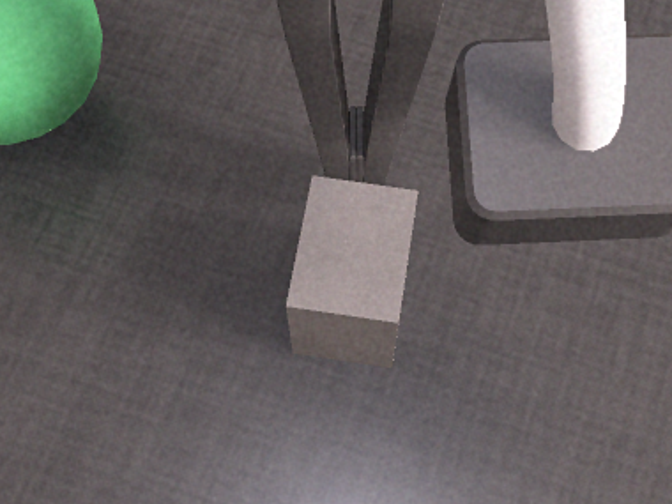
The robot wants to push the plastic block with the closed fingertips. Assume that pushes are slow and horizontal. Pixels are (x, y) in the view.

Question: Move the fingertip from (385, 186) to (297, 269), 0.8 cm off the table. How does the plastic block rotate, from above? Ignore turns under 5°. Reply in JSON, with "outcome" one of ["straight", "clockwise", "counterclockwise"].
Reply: {"outcome": "counterclockwise"}
